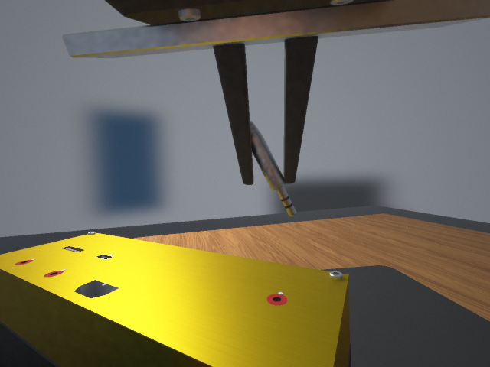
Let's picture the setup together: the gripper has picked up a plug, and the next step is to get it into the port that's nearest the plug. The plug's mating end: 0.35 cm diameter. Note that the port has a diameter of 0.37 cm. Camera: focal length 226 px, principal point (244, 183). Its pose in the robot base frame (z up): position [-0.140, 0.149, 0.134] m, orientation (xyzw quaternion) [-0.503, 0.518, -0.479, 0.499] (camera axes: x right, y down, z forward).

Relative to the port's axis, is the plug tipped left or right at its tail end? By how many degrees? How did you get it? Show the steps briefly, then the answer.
Tip at (293, 214)
30 mm back along its center line: (261, 152)
If it were straight, that would be at (291, 144)
The difference has a component of 29.8 px left
At about 2.41 px/mm, that's 29.8 / 2.41 = 12.4 mm
Its tail end leans asin(12.4 / 30) = 24° that way, so its tip points right
So: 24 deg left
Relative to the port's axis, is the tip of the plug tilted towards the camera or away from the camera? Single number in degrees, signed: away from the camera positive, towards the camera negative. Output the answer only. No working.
9
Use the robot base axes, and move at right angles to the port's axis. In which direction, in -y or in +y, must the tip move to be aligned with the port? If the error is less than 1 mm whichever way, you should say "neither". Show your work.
Move right ≈ -7.9 mm, along [-0.16, -0.99, 0.00]
Move away from the camera ≈ -2.8 mm, along [0.99, -0.16, 0.00]
y: -7.9 × -0.99 + -2.8 × -0.16 = 8.3 mm
So: +y
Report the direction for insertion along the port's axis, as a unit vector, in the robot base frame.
[0.00, 0.00, -1.00]
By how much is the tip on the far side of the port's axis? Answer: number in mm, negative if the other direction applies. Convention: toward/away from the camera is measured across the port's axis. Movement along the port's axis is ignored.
2.8
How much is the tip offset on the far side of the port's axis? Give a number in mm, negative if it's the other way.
2.8
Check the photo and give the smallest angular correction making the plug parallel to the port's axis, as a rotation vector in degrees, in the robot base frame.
[26, 5, 0]
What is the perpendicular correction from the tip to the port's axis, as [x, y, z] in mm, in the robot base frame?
[-1.5, 8.3, 0.0]
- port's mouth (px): (277, 299)
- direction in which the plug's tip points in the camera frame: [0.46, 0.88, 0.12]
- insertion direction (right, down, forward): [0.04, 1.00, 0.04]
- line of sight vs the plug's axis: 71 deg
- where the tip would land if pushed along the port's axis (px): (295, 296)
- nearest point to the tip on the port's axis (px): (274, 216)
